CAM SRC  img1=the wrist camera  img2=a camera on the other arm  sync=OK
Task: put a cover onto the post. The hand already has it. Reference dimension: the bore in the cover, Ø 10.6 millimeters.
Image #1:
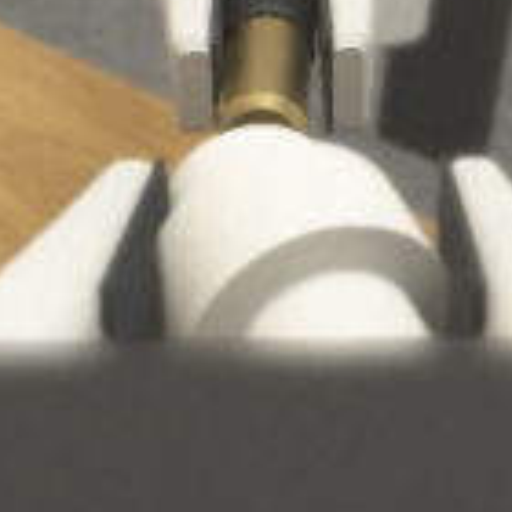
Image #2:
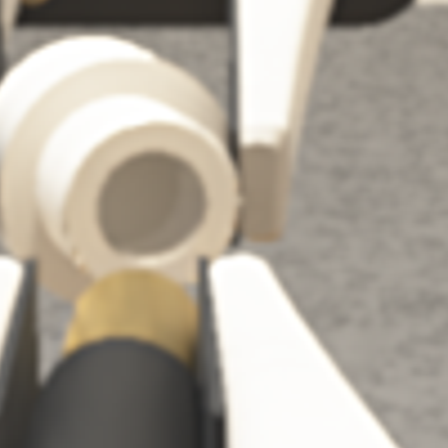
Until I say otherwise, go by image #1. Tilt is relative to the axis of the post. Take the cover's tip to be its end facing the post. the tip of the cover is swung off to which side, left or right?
left
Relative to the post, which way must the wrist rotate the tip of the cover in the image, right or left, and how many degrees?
Right, 19 degrees
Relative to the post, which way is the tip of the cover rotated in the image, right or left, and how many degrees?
Left, 19 degrees
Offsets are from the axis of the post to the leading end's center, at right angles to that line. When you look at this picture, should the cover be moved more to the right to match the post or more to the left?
right
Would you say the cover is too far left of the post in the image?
Yes
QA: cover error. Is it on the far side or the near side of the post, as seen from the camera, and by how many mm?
Near side, 5 mm
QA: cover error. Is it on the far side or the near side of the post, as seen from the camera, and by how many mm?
Near side, 5 mm
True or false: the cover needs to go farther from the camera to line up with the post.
True
